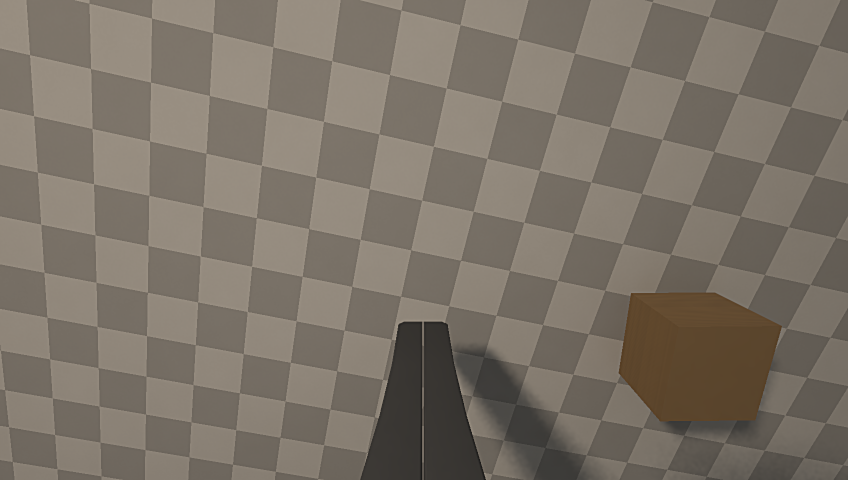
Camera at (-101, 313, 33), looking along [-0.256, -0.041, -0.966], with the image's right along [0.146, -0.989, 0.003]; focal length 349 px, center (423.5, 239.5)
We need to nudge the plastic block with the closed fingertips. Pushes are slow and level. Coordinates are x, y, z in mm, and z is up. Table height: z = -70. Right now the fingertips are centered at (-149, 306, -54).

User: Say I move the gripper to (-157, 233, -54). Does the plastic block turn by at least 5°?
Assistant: Yes.

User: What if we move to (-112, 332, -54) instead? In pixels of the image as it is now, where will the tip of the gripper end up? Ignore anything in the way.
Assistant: (338, 181)

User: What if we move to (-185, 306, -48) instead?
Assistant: (404, 453)

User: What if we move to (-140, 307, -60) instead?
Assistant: (424, 290)

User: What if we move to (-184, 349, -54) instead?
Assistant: (260, 414)

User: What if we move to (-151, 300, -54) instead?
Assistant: (440, 337)

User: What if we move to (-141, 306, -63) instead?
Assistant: (426, 289)

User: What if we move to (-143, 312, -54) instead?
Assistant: (401, 305)

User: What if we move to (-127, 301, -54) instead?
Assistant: (451, 253)
